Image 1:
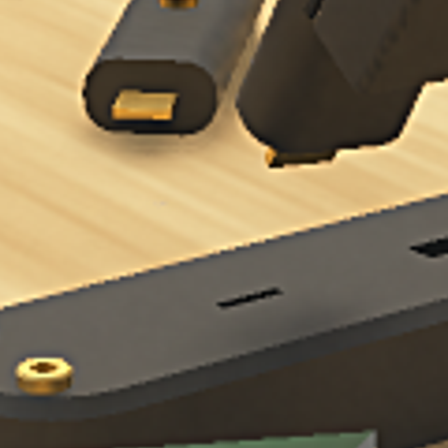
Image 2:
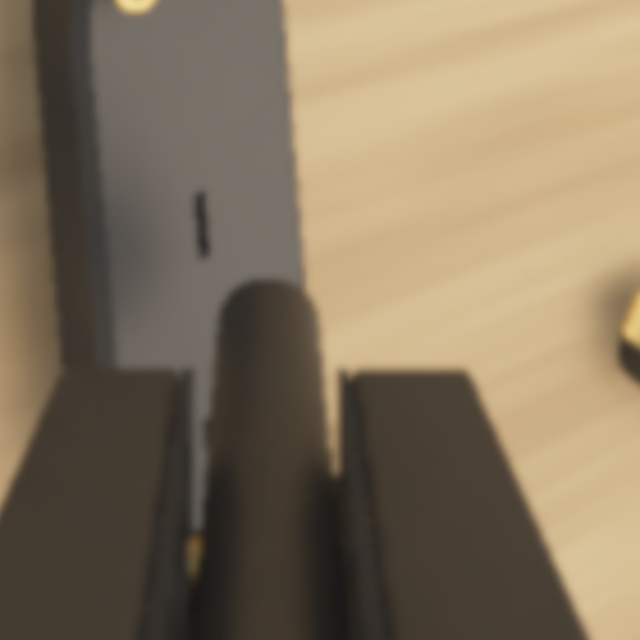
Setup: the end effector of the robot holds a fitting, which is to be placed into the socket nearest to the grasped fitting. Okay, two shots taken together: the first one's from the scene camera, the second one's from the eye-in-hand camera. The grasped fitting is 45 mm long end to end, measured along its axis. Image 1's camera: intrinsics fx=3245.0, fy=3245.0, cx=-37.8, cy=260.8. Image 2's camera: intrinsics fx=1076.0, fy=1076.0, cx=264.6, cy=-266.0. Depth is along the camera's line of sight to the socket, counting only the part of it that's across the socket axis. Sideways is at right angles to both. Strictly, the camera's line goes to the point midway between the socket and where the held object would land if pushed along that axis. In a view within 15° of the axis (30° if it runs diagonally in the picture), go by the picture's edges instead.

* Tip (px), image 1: (297, 161)
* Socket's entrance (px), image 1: (249, 298)
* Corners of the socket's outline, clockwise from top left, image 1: (214, 304), (275, 288), (284, 292), (223, 308)
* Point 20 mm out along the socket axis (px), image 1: (250, 45)
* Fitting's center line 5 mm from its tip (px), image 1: (318, 115)
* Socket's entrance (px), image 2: (201, 225)
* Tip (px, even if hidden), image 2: (265, 328)
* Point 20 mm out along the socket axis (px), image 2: (333, 330)
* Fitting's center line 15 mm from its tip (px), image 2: (265, 457)
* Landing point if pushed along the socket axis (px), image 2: (204, 276)
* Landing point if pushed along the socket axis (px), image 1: (296, 286)
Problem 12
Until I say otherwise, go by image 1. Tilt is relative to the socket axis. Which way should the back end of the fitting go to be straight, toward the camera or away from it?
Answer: Away from the camera, by 26°.
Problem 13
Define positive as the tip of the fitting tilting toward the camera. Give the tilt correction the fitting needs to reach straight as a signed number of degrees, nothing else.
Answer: 26
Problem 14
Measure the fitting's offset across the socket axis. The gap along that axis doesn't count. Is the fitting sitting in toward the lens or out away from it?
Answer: out
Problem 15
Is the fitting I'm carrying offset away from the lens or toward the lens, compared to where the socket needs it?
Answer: It's offset away from the lens.
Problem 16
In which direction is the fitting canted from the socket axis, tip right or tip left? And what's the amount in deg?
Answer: 17° left
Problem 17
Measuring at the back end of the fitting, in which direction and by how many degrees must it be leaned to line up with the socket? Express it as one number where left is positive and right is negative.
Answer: +17°
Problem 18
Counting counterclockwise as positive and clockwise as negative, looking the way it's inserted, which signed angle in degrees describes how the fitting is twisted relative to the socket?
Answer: -10°
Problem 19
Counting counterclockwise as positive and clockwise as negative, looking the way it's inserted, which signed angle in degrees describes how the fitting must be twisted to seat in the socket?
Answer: 10°
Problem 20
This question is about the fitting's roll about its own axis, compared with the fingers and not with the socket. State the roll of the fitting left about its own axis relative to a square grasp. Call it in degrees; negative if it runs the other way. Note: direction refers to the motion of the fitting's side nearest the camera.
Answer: 5
